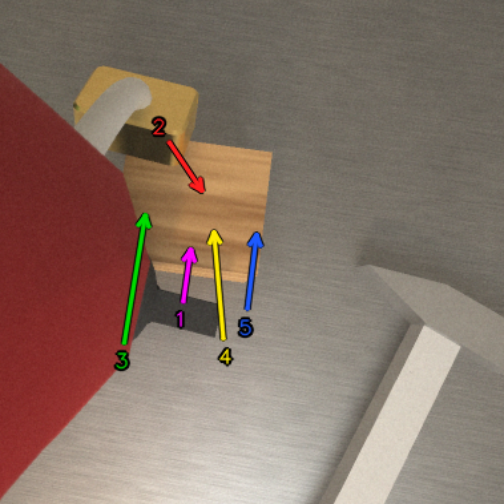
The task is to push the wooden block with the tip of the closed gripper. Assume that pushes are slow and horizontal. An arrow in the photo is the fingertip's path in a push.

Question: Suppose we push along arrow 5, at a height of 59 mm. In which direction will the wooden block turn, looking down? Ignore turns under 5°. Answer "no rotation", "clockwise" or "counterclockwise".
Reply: counterclockwise
